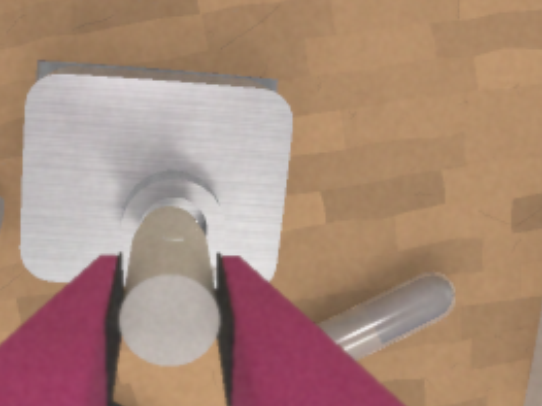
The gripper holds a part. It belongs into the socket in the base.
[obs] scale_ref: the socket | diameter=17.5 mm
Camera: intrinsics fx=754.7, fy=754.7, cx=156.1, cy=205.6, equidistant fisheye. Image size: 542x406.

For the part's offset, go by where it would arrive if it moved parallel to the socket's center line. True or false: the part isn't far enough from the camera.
True
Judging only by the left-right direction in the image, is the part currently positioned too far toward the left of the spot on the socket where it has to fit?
Yes
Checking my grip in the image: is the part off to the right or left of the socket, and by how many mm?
Left, 1.1 mm
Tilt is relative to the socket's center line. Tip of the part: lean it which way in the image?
Left
